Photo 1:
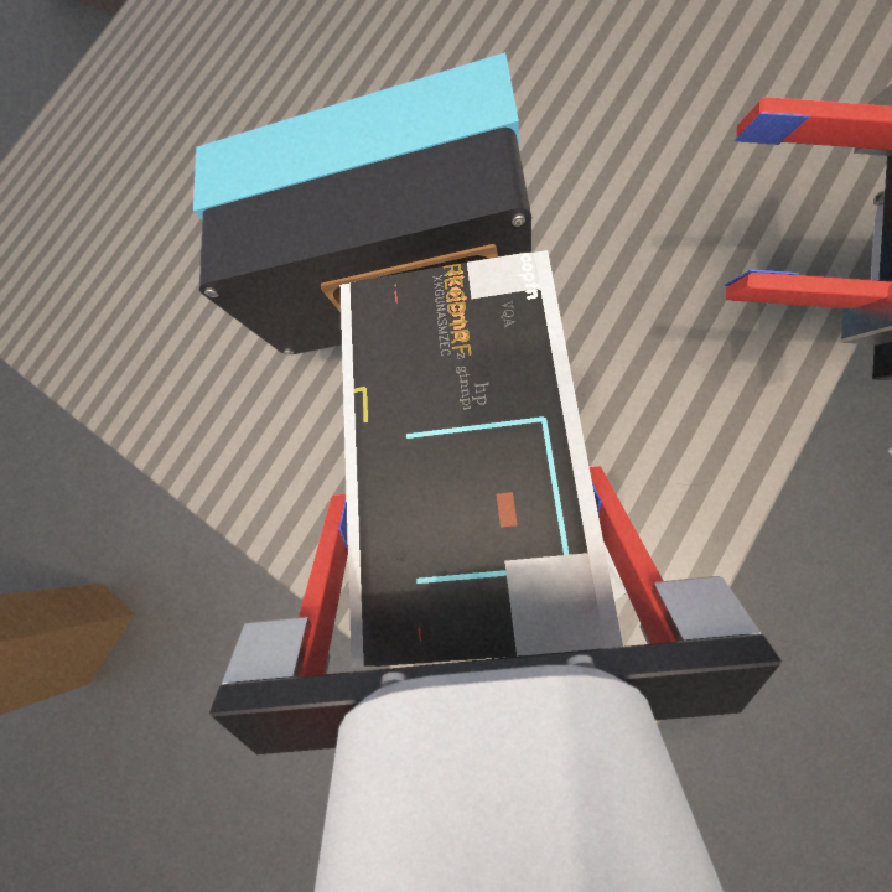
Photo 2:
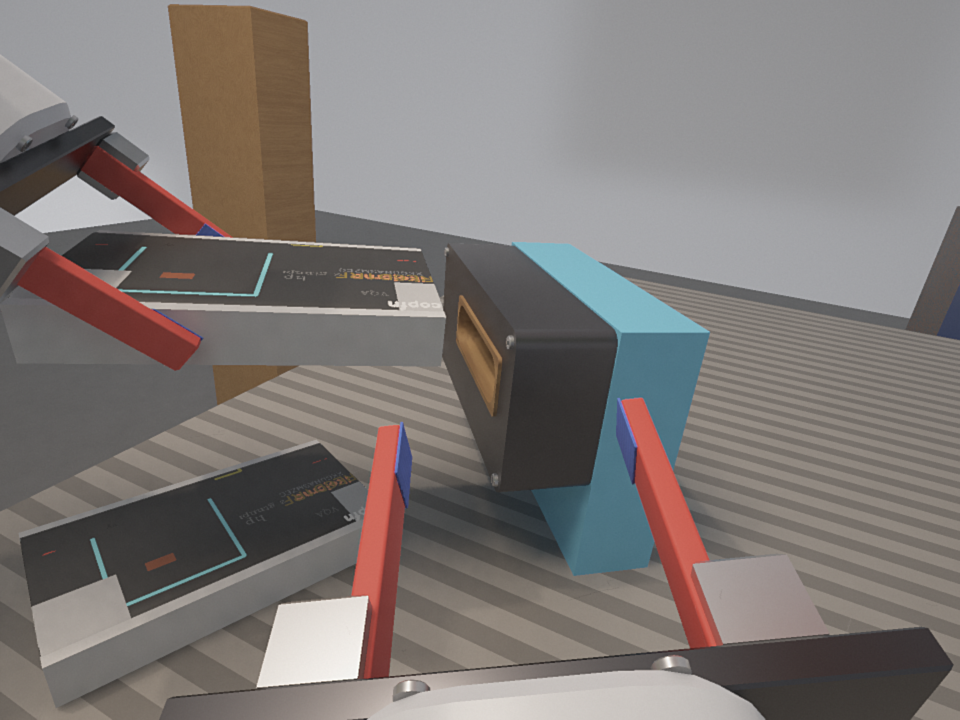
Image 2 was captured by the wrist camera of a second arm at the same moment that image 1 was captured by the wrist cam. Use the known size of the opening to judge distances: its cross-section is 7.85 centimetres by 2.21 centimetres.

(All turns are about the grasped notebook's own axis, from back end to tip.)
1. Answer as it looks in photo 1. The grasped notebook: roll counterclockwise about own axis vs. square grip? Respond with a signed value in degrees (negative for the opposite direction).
+3

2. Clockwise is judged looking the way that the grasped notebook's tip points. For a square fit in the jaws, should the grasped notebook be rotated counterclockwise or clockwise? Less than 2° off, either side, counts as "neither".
clockwise

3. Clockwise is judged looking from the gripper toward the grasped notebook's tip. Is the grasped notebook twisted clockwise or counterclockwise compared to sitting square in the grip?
counterclockwise
